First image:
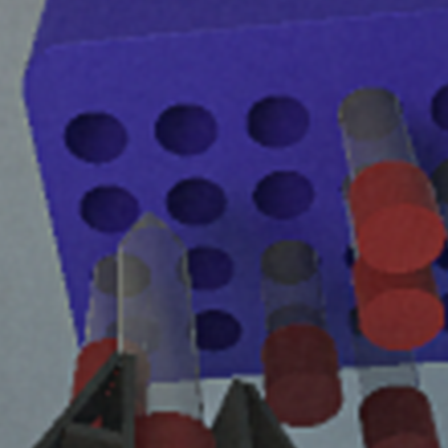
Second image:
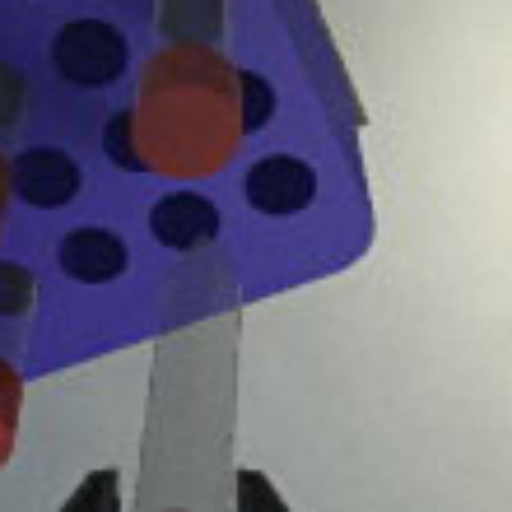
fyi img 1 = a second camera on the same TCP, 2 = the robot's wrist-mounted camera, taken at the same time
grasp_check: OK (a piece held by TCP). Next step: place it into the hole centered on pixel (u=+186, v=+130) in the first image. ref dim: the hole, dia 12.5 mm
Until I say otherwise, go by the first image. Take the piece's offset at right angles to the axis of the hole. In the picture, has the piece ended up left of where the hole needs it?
Yes
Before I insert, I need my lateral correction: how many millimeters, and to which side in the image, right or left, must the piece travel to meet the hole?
6 mm, right
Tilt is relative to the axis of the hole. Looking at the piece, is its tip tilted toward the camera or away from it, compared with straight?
away
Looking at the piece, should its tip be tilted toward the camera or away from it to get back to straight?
toward
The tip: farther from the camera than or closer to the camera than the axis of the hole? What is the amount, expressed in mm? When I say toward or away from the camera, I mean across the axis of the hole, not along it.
8 mm farther
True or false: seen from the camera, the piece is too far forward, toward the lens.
False
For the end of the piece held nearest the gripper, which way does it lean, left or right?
right
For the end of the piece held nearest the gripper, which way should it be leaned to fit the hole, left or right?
left
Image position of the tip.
(149, 219)
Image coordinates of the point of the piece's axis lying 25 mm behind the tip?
(154, 309)
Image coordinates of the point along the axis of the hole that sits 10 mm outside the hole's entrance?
(185, 160)
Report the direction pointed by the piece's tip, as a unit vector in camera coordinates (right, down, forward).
[-0.08, -0.43, 0.90]
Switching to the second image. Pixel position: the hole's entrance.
(184, 221)
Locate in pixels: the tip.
(207, 242)
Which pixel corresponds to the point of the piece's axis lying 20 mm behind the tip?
(198, 336)
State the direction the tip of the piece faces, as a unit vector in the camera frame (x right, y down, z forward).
[0.06, -0.57, 0.82]
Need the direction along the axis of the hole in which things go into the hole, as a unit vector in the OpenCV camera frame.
[0.00, -0.49, 0.87]
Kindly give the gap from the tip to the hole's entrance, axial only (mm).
18
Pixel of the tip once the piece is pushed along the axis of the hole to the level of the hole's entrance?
(207, 178)
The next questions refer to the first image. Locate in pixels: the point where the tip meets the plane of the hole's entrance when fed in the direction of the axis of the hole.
(153, 160)
